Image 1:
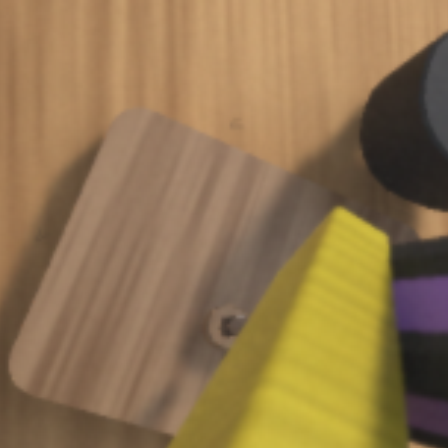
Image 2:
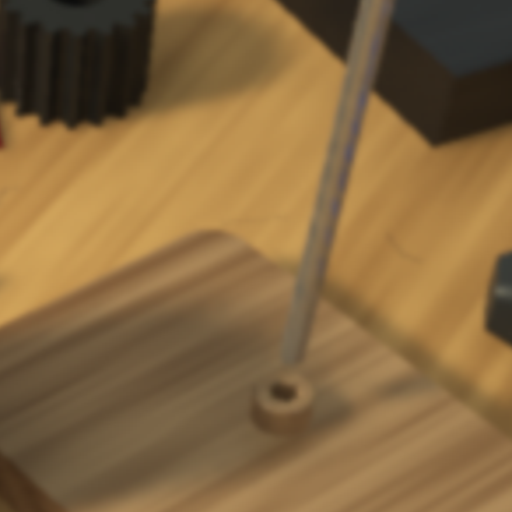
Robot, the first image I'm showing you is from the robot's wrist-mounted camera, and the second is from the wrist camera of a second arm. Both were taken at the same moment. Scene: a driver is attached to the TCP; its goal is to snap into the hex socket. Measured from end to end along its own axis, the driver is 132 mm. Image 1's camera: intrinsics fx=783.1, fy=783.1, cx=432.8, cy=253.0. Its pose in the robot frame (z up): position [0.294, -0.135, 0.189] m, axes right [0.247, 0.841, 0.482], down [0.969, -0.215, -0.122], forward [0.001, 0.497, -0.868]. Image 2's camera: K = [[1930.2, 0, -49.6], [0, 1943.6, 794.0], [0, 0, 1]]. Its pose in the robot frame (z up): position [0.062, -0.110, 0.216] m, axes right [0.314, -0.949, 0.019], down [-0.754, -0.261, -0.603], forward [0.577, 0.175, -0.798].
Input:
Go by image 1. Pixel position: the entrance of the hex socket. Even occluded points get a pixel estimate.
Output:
(229, 327)
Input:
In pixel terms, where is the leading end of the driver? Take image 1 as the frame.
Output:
(236, 325)
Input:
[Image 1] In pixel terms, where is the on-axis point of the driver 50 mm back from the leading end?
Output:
(315, 330)
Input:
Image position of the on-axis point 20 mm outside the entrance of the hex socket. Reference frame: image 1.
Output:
(255, 323)
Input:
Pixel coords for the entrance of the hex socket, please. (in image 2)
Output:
(284, 390)
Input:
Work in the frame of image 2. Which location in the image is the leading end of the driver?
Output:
(291, 358)
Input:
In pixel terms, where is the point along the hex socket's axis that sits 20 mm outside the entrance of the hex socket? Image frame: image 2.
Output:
(305, 285)
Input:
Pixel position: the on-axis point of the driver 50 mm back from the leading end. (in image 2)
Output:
(365, 54)
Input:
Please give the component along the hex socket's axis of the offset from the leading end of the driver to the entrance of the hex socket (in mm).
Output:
6.4 mm
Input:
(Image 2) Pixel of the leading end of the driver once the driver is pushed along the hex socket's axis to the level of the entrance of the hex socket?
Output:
(284, 391)
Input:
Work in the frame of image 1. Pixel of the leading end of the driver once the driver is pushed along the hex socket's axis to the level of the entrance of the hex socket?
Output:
(229, 326)
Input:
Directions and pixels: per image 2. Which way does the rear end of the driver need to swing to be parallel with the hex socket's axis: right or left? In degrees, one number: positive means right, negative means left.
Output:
-2
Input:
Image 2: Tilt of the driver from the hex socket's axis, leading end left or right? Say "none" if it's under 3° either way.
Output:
none
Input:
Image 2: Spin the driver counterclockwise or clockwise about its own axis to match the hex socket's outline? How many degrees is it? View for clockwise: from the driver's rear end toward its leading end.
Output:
Hard to tell from this view: somewhere between 4° clockwise and 33° counterclockwise. I'd look again from closer, or from another side.
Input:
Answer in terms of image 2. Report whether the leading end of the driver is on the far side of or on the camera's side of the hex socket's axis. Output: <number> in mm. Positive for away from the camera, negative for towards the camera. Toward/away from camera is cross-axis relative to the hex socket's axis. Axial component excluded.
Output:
-0.1
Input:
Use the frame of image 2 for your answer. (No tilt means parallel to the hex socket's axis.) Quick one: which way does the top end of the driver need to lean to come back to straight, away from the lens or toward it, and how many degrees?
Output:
Toward the lens, 3°
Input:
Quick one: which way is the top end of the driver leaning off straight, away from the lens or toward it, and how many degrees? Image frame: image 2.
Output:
Away from the lens, 3°
